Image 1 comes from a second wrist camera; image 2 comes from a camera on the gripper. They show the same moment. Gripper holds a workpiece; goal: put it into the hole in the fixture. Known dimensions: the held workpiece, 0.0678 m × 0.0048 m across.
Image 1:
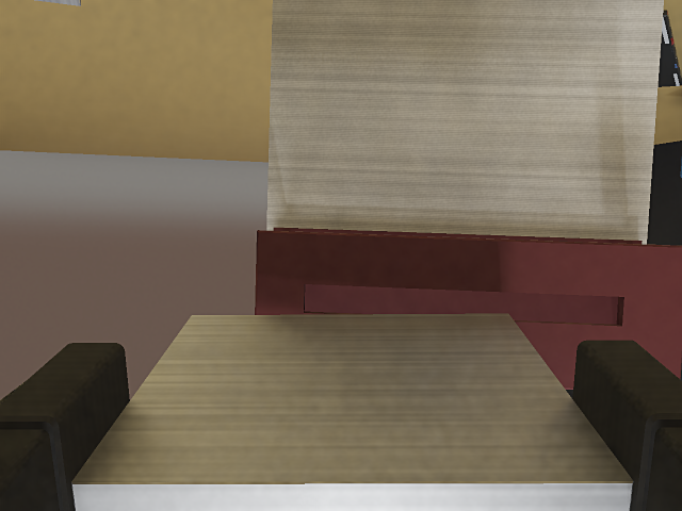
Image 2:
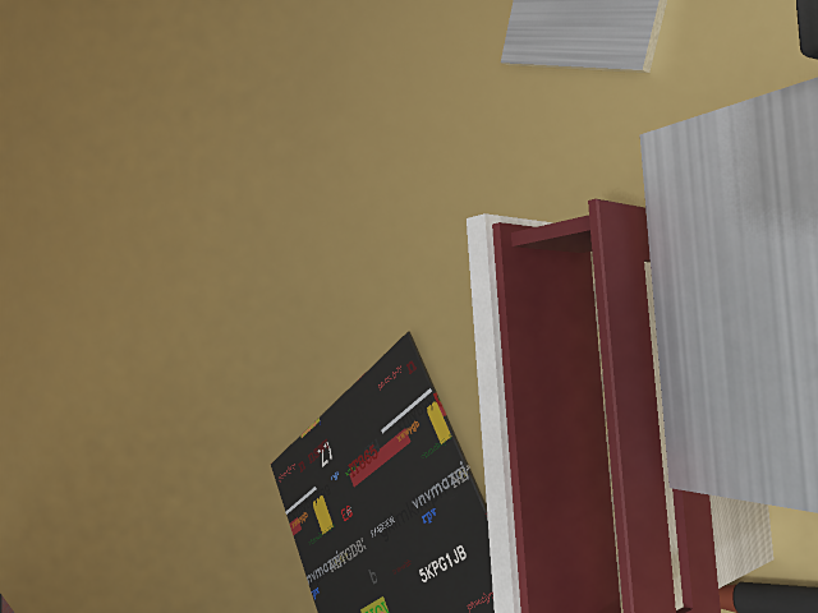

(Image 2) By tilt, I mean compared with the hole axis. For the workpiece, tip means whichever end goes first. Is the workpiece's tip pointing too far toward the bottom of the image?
No
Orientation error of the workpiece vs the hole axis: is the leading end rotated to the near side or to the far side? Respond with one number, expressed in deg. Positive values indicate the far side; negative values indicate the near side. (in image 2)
+10
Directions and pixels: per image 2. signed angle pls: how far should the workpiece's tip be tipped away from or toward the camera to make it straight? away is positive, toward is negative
-10°
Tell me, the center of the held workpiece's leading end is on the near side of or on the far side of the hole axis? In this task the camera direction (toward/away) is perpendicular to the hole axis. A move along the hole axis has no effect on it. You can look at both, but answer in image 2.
near side
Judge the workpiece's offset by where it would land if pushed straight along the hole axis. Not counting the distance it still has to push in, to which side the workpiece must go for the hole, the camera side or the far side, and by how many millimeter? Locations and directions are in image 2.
To the far side, 5 mm.
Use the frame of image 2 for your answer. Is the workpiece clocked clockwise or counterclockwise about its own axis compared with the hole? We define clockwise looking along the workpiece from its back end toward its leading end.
counterclockwise
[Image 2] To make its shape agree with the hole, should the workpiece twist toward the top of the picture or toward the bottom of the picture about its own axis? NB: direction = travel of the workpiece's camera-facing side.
up
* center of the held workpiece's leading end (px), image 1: (349, 324)
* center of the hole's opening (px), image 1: (461, 305)
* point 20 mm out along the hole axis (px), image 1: (477, 321)
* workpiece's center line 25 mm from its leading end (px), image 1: (350, 374)
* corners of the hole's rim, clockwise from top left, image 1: (304, 284), (624, 296), (622, 326), (303, 312)
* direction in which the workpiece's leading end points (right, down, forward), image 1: [0.01, -0.24, 0.97]
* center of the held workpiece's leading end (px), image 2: (661, 309)
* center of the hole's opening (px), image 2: (668, 433)
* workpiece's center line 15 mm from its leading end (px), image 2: (731, 304)
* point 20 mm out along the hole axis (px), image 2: (771, 435)
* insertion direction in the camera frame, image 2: [-0.67, 0.10, 0.74]
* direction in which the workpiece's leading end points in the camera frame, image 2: [-0.53, 0.06, 0.84]
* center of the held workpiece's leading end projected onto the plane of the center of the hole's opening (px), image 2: (644, 311)
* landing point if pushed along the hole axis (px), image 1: (350, 321)
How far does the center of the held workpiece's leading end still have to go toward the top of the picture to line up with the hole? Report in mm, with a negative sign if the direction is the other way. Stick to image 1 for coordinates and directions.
+4
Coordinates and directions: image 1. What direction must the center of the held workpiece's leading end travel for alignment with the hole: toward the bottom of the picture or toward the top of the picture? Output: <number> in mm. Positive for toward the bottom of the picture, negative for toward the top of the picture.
-4
